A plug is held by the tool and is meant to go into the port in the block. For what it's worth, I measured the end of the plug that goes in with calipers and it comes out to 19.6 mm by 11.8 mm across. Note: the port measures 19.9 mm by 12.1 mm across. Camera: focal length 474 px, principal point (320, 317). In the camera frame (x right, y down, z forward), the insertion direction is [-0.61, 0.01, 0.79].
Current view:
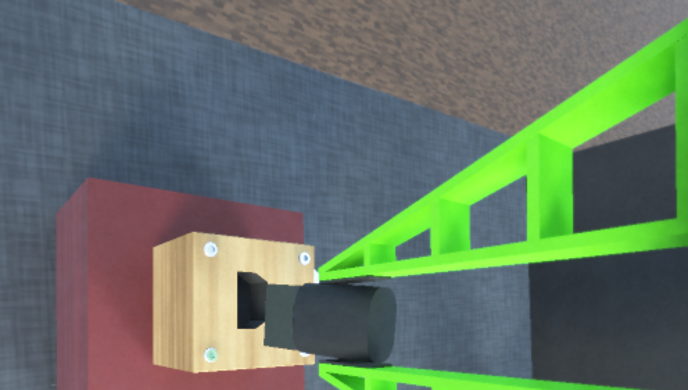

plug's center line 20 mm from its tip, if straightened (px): (313, 313)
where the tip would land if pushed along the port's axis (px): (252, 315)
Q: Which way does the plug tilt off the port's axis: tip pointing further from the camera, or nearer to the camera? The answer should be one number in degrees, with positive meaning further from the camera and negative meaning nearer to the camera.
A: -18.4
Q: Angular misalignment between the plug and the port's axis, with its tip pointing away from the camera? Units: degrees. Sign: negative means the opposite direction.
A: -18.4
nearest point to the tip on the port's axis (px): (276, 298)
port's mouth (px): (252, 300)
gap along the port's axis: 16.1 mm
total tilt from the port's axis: 19.4 degrees
